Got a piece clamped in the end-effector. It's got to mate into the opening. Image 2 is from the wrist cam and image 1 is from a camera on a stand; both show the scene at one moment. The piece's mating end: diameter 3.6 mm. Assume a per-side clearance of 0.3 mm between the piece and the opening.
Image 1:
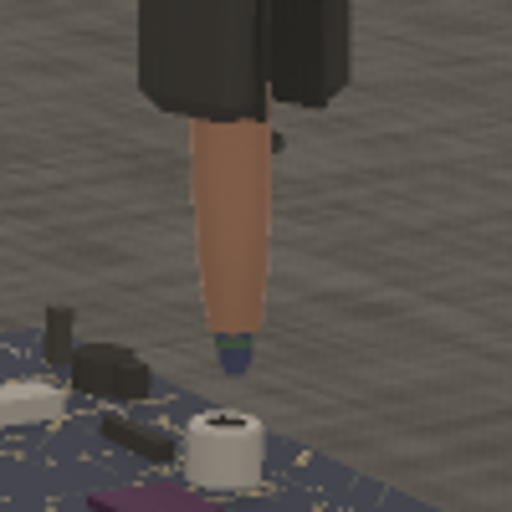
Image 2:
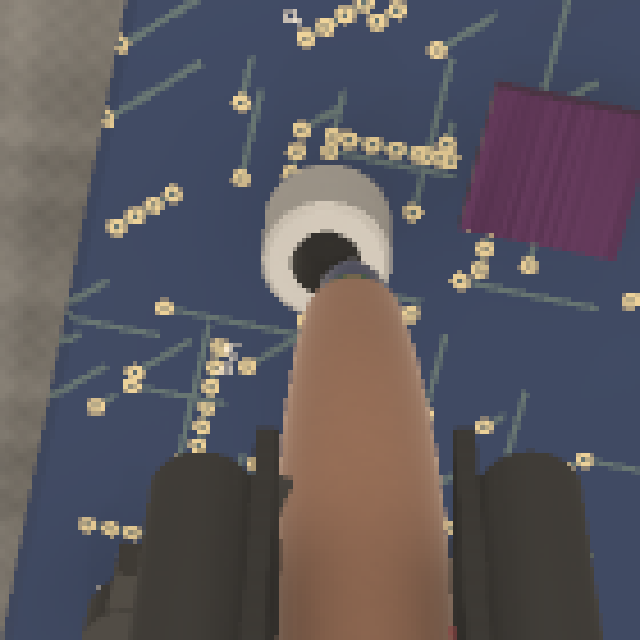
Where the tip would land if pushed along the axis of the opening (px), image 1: (232, 430)
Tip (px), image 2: (351, 273)
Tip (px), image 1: (235, 374)
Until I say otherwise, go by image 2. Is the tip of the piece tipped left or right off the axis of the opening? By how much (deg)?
Left, 2 deg
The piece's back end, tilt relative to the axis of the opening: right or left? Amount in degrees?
Right, 2 deg
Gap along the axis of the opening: 5.6 mm
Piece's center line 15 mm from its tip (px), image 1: (232, 223)
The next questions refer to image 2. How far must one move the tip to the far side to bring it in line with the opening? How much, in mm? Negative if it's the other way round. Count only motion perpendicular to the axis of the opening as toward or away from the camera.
+2.2
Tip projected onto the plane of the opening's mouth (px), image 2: (351, 229)
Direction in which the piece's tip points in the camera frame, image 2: [-0.03, -0.45, 0.89]
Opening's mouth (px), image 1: (226, 422)
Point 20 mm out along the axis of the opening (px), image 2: (320, 442)
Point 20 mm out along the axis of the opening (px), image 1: (237, 224)
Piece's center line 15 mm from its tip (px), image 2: (357, 430)
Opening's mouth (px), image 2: (326, 263)
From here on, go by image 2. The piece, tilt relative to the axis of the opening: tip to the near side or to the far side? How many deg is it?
Near side, 4 deg
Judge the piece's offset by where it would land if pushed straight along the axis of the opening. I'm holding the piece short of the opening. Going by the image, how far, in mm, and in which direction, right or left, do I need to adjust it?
1.4 mm, left
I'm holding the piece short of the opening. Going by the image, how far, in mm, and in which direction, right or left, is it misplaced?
1.4 mm, right
